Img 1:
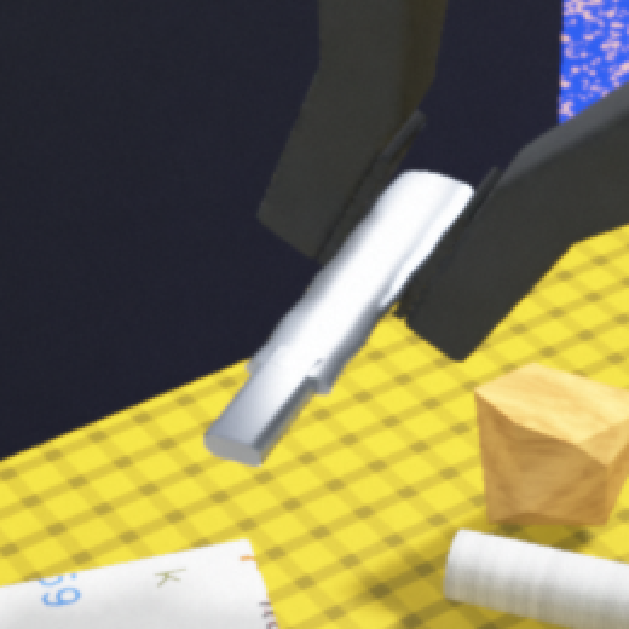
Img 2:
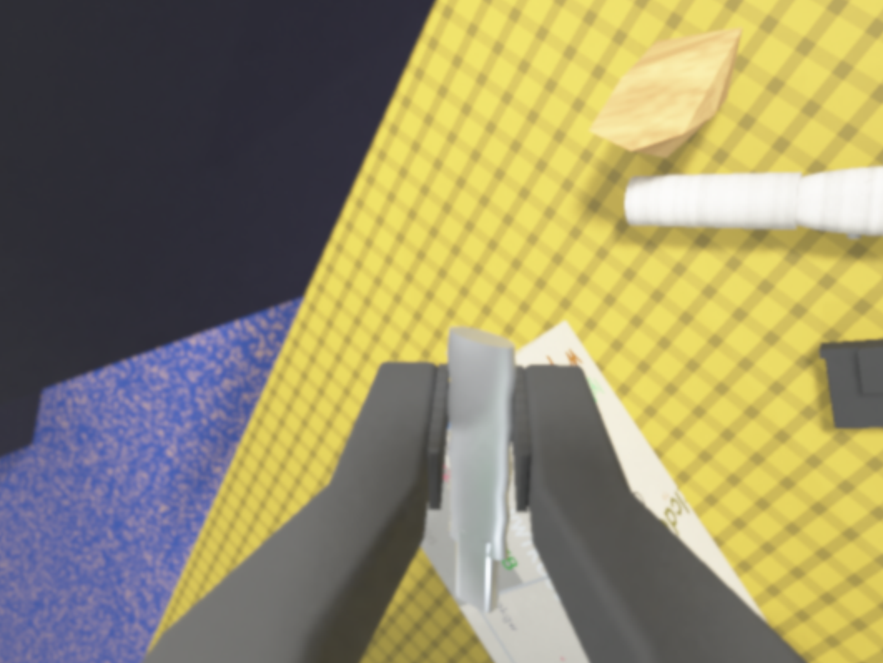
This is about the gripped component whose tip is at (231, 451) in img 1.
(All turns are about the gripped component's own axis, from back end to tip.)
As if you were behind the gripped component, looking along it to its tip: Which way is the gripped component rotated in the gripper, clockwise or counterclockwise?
clockwise

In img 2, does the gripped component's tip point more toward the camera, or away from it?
away

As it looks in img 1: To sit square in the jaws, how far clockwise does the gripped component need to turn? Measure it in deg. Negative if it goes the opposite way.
+32
